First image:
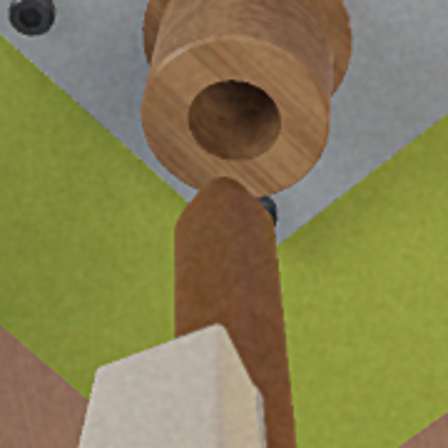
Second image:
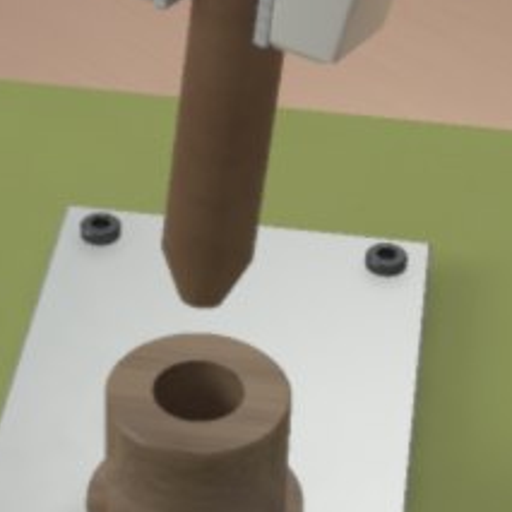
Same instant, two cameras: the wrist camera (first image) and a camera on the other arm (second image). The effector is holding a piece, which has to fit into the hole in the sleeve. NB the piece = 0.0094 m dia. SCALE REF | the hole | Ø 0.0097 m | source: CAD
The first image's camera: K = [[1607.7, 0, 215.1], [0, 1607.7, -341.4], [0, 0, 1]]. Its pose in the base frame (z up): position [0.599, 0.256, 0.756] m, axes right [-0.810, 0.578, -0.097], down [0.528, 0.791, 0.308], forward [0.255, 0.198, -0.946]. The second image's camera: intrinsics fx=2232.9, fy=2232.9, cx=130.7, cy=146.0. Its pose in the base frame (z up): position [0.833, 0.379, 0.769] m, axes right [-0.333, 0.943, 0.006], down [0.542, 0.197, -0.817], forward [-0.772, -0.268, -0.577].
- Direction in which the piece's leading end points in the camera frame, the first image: [-0.03, -0.29, 0.96]
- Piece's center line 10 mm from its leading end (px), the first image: x=226, y=266

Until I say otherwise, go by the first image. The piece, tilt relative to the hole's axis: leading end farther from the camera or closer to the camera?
Farther
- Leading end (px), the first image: x=222, y=197

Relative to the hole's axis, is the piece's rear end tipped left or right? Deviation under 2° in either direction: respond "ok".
Right

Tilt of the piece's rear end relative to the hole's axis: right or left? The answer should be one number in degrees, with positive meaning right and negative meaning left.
7
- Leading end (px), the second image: x=201, y=296
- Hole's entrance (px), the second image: x=198, y=390
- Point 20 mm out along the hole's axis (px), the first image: x=215, y=247
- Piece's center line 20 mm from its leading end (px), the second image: x=224, y=124

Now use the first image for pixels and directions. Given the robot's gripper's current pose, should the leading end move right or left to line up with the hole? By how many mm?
0 mm
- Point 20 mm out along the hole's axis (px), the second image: x=203, y=238
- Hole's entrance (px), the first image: x=234, y=120

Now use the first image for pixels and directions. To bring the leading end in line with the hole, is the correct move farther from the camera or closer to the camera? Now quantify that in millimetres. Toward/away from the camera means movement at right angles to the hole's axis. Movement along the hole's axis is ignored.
0 mm
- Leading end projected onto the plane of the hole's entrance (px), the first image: x=234, y=121
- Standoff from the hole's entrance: 13 mm
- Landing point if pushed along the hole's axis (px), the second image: x=198, y=390
